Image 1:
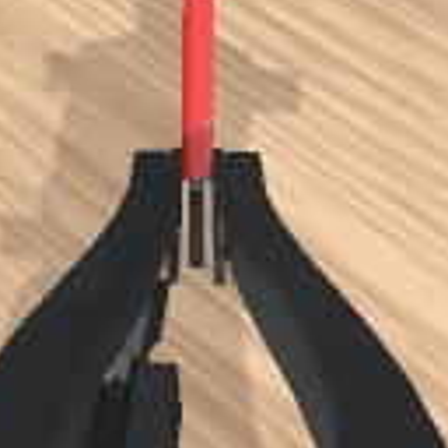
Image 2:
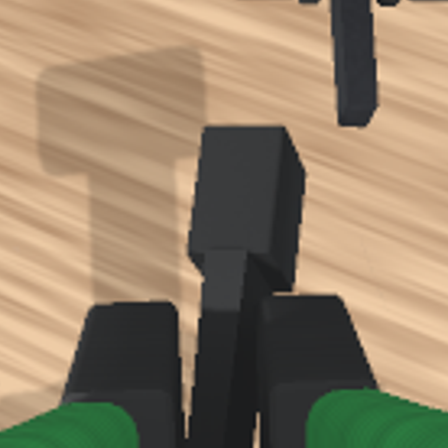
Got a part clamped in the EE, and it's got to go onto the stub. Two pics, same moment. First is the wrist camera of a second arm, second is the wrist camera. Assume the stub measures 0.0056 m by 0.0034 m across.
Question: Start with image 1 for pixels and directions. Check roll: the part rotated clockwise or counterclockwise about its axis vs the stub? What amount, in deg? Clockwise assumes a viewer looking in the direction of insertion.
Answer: Counterclockwise, 20 degrees
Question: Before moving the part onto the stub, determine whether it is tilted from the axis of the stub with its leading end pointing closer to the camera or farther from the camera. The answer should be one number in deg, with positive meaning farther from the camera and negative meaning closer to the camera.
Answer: 5
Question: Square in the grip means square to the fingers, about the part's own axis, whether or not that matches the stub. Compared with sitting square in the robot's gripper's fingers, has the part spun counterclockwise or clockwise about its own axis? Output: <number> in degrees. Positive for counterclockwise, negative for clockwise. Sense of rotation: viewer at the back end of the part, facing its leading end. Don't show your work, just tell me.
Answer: 14
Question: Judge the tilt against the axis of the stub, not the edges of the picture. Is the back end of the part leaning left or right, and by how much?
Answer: Left, 10°
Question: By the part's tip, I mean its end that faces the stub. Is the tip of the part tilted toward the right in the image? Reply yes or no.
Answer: yes
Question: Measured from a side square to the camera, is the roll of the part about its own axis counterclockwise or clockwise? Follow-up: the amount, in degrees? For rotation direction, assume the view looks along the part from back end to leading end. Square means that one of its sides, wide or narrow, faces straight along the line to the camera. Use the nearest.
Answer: Hard to tell from this view: somewhere between 4 degrees counterclockwise and 37 degrees counterclockwise. I'd look again from closer, or from another side.
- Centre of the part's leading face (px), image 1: (145, 281)
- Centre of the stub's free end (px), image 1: (196, 263)
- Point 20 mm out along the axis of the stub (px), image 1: (195, 350)
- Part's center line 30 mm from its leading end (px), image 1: (120, 413)
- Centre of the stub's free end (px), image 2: (358, 119)
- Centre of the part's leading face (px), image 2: (256, 148)
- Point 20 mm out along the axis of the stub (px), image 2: (371, 304)
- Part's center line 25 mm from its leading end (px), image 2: (228, 382)
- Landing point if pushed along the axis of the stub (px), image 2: (254, 115)
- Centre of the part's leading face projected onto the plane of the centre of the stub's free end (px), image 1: (145, 265)
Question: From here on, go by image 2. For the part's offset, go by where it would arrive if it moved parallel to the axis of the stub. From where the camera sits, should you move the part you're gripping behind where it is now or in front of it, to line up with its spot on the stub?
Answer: Behind
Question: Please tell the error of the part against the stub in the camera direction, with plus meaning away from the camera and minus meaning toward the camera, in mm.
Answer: -3 mm
